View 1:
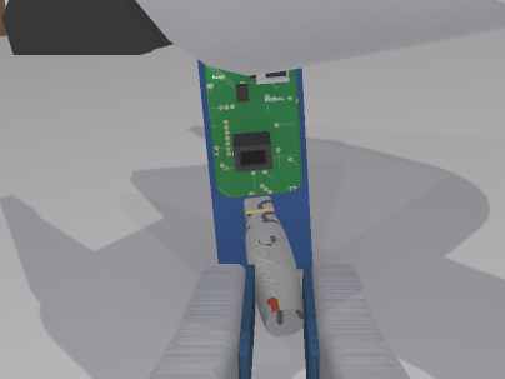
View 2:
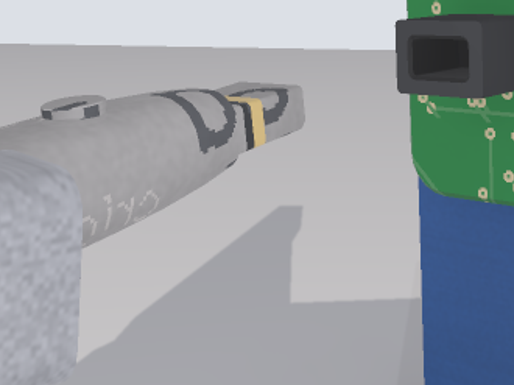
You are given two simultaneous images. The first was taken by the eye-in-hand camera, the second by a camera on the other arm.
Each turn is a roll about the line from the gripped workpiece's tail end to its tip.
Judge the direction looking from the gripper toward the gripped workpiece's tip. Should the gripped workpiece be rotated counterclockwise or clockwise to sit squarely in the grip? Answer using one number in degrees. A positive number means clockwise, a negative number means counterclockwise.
3
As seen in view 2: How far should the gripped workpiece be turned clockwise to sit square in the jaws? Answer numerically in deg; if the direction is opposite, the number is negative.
3
